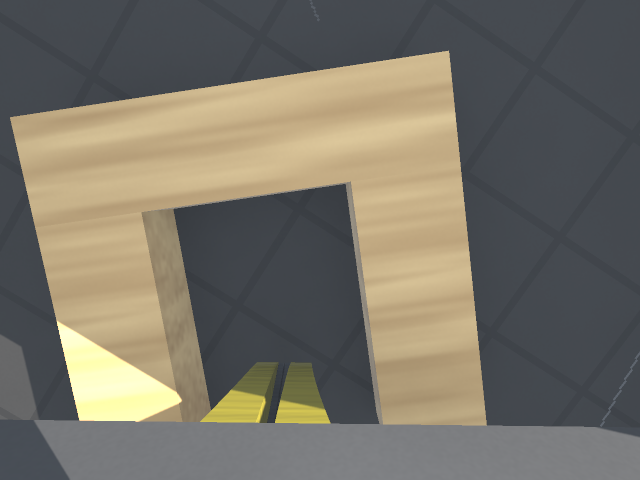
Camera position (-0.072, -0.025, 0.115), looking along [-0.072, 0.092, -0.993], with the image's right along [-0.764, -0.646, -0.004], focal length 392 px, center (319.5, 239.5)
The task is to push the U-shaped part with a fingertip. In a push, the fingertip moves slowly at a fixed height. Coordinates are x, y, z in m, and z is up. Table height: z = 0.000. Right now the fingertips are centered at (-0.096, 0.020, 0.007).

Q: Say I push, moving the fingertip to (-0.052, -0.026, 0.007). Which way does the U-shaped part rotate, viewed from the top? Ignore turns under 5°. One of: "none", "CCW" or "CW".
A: none

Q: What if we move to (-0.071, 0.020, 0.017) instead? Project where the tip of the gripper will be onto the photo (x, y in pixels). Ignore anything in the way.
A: (204, 325)

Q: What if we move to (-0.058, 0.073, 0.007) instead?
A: (67, 420)
